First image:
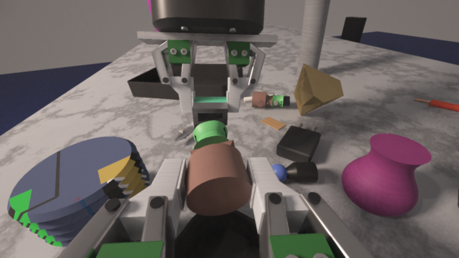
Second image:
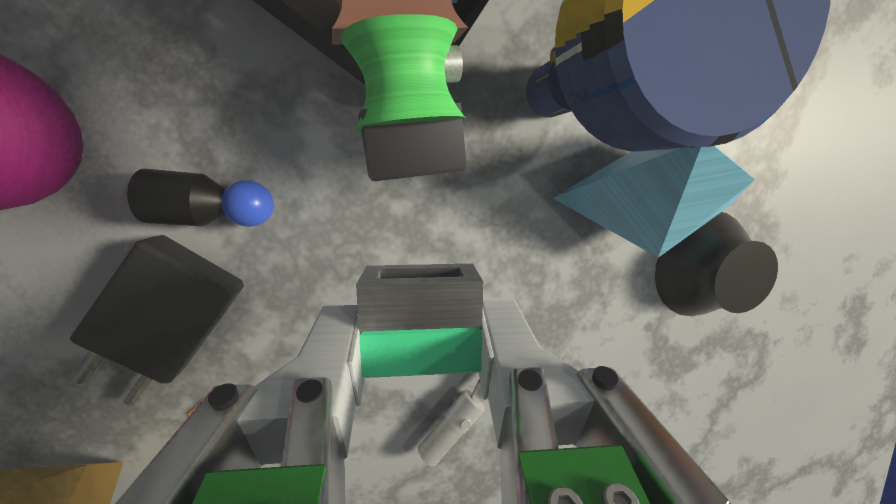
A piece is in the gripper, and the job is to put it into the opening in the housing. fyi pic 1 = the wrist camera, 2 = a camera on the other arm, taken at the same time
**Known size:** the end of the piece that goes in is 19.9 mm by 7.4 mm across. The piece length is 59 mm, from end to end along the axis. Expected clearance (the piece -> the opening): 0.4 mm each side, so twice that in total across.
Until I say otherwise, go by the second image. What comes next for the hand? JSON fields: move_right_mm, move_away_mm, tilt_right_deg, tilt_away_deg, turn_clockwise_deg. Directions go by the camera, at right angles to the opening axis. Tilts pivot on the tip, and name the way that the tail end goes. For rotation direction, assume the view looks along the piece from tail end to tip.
{"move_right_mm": 0.2, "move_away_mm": 7.4, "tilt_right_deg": 6, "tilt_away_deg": 1, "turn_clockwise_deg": 13}
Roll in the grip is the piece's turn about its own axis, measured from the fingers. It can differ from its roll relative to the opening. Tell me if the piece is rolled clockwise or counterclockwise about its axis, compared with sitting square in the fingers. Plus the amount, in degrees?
Counterclockwise, 12.8°
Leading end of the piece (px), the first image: (209, 125)
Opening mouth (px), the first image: (210, 117)
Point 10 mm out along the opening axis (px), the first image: (210, 123)
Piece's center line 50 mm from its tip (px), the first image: (217, 182)
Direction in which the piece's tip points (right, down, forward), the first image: [-0.17, -0.55, 0.82]
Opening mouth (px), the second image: (420, 272)
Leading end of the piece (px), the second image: (417, 175)
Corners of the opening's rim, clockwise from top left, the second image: (380, 269), (459, 267), (463, 276), (376, 278)
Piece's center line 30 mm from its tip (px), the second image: (397, 17)
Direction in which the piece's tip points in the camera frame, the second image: [0.11, 0.96, 0.25]
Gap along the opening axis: 24 mm
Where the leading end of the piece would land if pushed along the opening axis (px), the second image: (419, 281)
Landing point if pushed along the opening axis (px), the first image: (210, 109)
